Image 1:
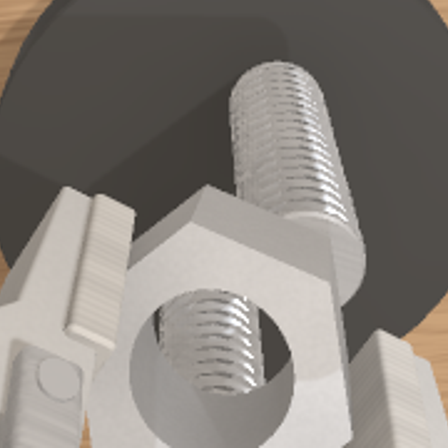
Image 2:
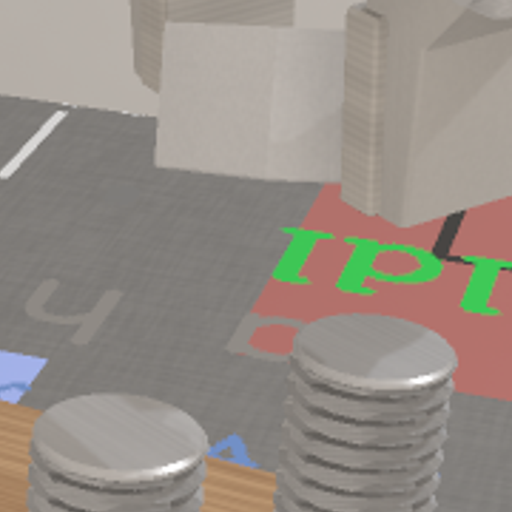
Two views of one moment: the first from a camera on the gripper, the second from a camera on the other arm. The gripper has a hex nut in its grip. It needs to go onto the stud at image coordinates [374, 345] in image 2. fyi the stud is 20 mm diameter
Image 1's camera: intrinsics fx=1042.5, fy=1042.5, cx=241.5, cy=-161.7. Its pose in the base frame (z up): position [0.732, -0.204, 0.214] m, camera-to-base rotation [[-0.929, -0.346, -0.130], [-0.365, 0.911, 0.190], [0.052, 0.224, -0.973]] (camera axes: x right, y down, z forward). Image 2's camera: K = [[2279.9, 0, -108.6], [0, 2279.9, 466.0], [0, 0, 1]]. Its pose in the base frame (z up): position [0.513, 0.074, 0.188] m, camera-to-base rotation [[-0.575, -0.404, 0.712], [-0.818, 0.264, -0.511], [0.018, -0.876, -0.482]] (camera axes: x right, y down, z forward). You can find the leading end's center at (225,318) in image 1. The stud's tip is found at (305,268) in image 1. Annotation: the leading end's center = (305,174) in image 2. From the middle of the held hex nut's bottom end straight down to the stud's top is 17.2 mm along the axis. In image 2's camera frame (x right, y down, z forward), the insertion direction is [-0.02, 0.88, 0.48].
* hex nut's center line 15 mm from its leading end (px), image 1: (213,367)
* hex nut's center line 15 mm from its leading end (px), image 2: (316,47)
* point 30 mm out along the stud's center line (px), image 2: (406,105)
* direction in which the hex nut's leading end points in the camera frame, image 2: [-0.05, 0.98, 0.19]
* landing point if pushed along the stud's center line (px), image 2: (291,305)
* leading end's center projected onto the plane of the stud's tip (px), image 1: (221,243)
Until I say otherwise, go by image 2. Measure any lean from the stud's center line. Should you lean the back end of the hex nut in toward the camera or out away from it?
toward
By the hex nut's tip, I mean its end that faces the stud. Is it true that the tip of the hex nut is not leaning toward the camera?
No
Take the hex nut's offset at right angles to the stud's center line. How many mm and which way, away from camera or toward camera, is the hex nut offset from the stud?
9.1 mm away from the camera.
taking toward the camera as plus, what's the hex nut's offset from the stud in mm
-9.1 mm
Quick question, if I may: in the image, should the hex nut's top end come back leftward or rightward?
It should come back 1.9° rightward.
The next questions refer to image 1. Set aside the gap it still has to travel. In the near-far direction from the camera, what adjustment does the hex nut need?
Move it farther from the camera.
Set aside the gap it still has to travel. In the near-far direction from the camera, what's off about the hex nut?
It's too near the camera.
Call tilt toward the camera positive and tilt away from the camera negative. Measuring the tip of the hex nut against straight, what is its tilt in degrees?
-16.9°
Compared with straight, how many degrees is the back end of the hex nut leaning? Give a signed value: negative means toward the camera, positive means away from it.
-16.9°
